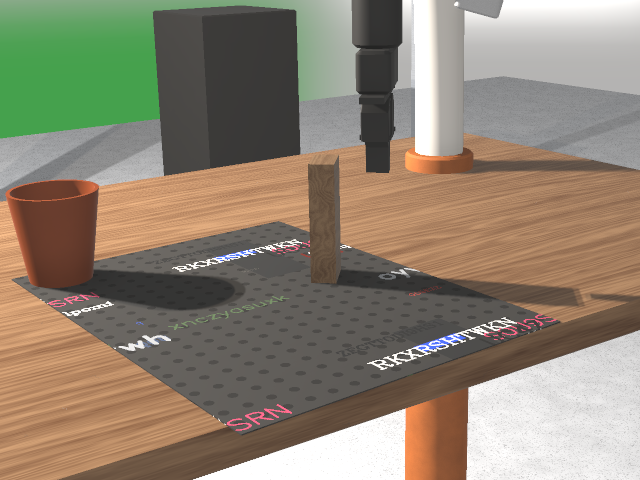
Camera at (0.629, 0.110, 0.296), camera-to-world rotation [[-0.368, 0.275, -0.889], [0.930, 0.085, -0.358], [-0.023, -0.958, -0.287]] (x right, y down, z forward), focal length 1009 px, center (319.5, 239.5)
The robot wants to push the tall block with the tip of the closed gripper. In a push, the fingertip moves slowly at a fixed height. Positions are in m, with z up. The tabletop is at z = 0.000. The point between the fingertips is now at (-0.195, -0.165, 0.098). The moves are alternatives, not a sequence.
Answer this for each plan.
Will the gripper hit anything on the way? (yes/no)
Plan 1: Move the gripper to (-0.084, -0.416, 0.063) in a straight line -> yes
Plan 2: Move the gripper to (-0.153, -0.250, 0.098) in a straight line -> yes
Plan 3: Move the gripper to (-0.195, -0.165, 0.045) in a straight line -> no
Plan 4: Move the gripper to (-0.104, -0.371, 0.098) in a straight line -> yes
